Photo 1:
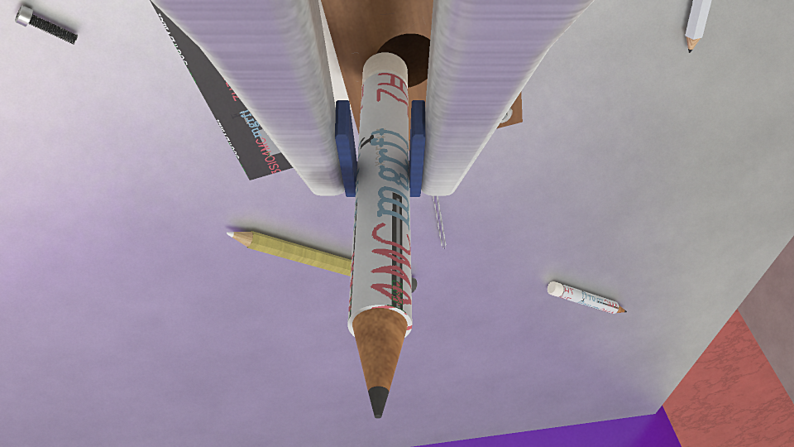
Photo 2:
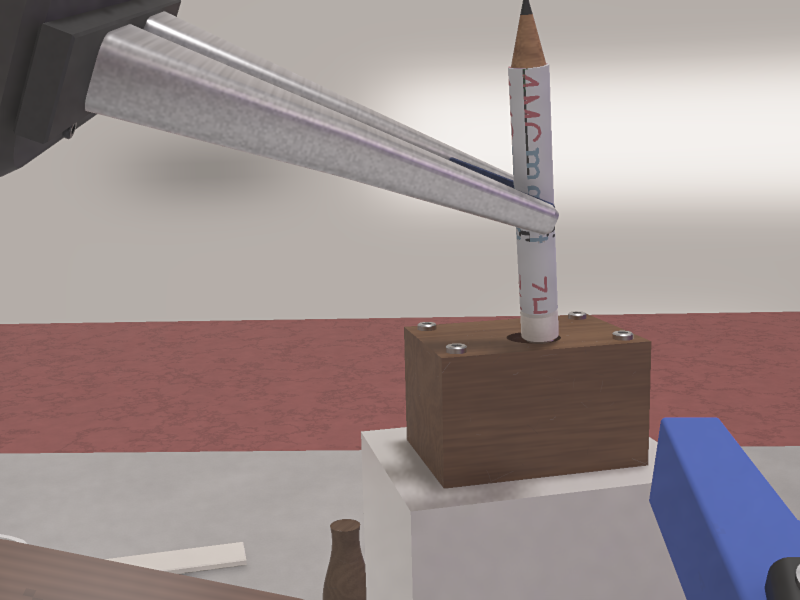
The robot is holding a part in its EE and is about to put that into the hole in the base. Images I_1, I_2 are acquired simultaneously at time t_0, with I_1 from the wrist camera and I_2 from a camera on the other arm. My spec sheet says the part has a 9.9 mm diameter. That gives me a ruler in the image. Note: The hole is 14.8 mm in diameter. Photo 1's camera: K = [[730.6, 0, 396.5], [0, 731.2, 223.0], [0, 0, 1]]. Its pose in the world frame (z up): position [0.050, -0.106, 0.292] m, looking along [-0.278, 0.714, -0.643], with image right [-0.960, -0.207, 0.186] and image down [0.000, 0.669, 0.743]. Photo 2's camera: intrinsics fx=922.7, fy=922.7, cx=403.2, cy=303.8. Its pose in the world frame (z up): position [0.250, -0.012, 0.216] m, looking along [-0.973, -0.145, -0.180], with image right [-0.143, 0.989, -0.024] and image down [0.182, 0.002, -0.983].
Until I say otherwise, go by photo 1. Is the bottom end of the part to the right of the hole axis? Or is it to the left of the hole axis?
Left

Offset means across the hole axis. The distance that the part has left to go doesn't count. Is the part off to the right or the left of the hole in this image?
The left

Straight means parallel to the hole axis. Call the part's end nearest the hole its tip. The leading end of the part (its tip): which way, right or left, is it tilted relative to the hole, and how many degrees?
Right, 9°

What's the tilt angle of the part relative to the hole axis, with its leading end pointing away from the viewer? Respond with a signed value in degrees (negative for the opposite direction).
7

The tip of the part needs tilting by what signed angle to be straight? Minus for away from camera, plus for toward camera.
+7°
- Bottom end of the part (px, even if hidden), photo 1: (385, 69)
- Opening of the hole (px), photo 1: (406, 61)
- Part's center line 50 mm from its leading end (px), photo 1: (381, 227)
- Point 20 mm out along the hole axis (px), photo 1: (425, 120)
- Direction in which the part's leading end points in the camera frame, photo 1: [0.00, -0.70, 0.71]
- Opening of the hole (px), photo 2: (533, 337)
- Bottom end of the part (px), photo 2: (540, 337)
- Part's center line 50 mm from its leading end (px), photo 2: (532, 153)
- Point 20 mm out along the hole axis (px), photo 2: (533, 264)
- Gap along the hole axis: 1 mm
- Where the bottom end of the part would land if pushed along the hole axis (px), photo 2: (540, 341)
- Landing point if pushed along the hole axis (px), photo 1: (384, 66)

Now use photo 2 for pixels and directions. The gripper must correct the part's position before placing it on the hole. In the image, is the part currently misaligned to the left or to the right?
To the right

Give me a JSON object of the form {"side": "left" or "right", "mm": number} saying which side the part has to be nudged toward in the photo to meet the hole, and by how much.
{"side": "left", "mm": 2}

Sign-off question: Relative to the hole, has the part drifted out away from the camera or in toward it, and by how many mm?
In toward the camera, 5 mm
